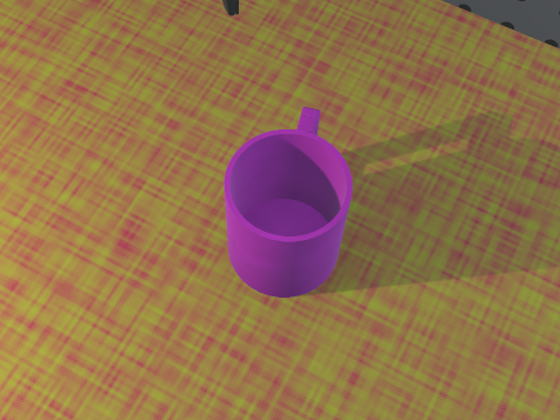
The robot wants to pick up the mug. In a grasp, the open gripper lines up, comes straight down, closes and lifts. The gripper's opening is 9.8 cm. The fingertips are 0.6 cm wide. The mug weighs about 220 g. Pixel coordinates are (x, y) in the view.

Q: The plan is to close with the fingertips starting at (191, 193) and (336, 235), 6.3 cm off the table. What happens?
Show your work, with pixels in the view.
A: Way in: a finger hits the mug at (343, 211).
Answer: A finger hits the mug on the way in.
